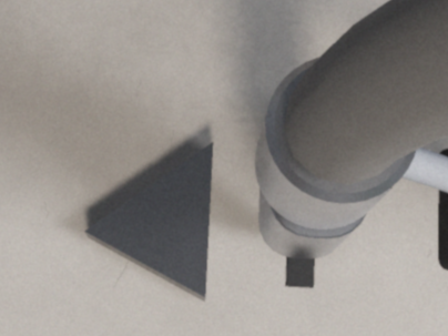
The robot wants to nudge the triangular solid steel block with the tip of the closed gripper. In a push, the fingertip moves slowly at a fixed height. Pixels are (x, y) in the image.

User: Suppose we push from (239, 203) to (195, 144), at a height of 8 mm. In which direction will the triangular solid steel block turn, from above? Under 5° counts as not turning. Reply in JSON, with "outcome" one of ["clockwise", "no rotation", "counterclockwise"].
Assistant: {"outcome": "counterclockwise"}

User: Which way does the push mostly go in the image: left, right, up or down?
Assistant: up
